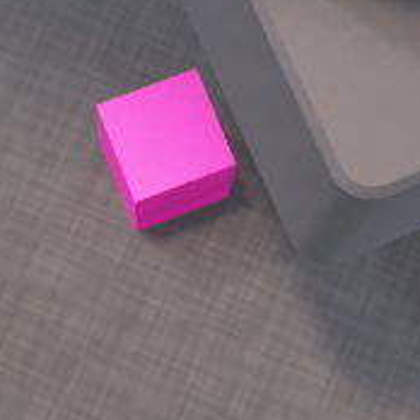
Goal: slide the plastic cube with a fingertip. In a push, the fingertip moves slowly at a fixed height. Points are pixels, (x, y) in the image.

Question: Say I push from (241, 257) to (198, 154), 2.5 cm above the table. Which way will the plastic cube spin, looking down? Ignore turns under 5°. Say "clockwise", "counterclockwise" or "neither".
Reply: counterclockwise
